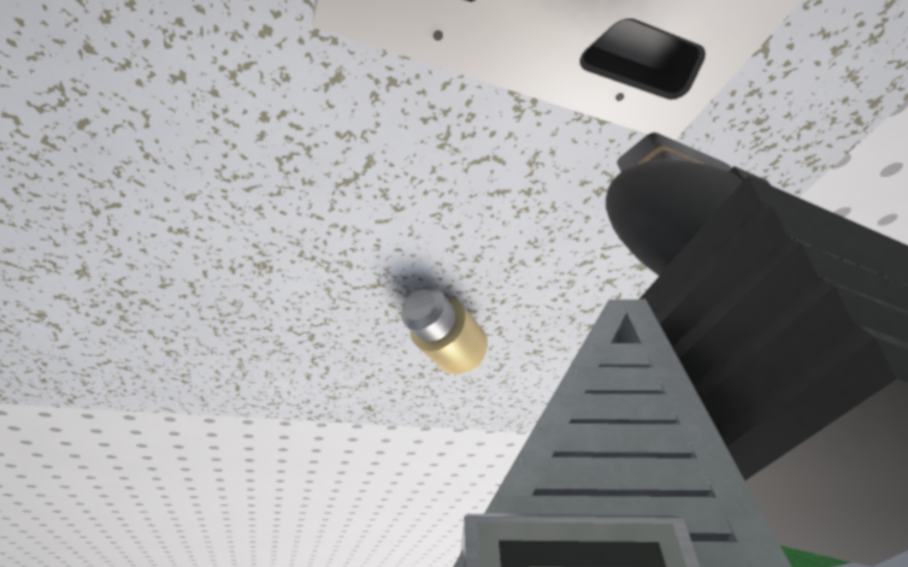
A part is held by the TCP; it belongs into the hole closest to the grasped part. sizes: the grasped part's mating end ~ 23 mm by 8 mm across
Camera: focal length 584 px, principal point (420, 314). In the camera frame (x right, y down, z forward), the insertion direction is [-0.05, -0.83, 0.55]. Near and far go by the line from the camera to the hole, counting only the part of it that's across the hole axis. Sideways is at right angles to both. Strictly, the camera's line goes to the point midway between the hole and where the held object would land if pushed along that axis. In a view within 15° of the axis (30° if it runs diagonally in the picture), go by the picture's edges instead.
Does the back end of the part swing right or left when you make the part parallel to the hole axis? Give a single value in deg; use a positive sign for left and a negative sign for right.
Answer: 4.8
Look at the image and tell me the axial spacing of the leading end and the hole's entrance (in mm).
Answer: 27.4 mm
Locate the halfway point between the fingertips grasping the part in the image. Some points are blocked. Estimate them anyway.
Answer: (768, 331)
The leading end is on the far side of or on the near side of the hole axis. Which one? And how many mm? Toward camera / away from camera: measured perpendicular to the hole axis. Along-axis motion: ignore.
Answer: far side, 2.7 mm
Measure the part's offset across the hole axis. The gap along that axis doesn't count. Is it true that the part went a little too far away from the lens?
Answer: Yes
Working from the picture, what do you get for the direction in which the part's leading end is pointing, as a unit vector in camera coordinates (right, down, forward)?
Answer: [0.01, -0.68, 0.73]
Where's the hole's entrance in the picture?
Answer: (647, 60)
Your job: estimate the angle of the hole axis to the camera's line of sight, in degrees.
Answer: 39.5°
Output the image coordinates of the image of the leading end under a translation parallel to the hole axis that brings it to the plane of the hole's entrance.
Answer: (639, 75)
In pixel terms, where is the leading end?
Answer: (677, 164)
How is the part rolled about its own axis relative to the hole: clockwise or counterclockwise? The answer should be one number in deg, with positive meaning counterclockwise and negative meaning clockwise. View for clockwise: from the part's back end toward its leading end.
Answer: -1.5
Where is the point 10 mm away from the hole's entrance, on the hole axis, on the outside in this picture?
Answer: (660, 89)
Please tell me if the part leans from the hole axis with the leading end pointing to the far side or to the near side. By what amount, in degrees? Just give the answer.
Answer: far side, 13.1°
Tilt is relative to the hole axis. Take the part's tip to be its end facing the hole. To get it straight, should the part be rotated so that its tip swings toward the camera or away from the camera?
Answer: Toward the camera
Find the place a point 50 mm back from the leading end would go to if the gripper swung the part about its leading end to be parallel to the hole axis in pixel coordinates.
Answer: (783, 411)
